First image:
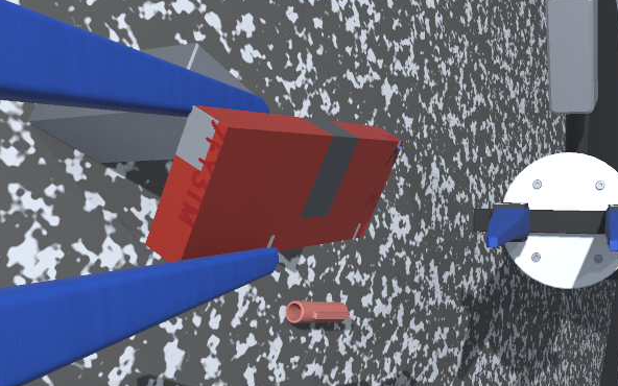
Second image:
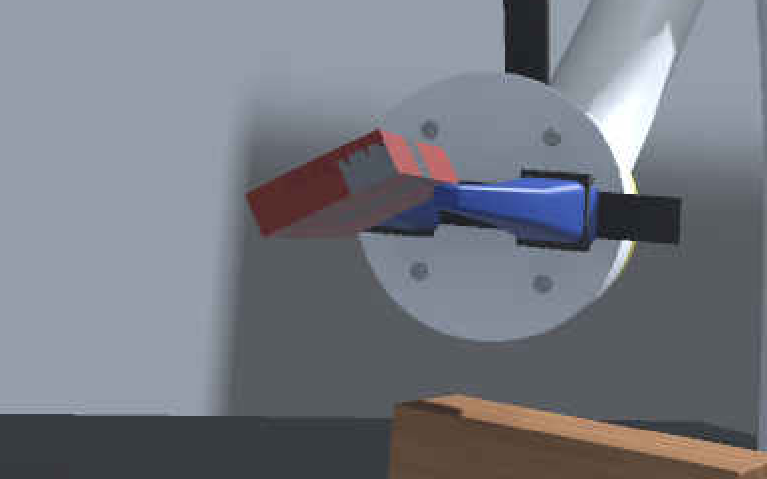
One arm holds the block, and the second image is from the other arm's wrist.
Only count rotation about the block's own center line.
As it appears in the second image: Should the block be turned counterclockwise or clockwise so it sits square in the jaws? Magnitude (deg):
clockwise, 29°

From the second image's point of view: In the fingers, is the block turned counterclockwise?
yes

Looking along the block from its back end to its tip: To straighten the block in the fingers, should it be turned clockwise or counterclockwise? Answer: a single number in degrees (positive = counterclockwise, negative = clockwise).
+29
